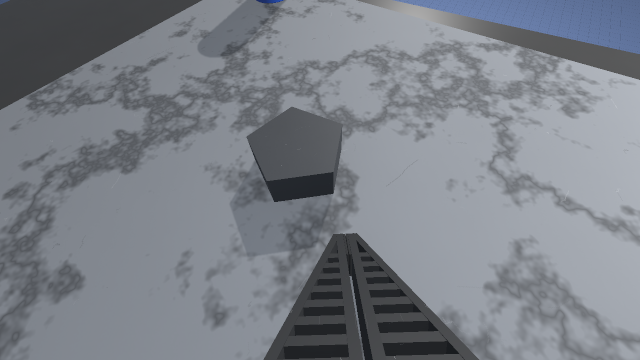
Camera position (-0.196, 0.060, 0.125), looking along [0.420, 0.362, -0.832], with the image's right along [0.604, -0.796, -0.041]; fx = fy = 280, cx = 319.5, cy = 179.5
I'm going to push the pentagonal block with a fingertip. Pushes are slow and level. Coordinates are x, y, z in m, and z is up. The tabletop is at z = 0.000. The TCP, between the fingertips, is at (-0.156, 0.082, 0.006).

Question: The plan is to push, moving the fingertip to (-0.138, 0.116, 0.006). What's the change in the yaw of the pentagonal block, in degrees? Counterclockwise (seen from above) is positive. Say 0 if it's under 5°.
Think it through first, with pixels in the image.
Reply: The push goes from (345, 243) to (310, 178).
In the image, it goes mostly up.
The center of mass is at (298, 154).
The push's line passes through the center of mass.
Pushing up, through the center of mass, slides it with almost no turn.
Answer: 0

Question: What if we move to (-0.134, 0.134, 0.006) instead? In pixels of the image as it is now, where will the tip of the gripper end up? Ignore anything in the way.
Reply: (288, 156)

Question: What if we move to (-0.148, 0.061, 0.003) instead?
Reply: (396, 259)
